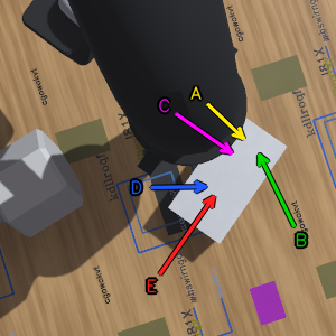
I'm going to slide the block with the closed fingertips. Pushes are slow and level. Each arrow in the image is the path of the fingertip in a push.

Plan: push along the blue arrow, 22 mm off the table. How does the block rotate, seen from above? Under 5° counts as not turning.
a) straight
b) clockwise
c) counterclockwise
c
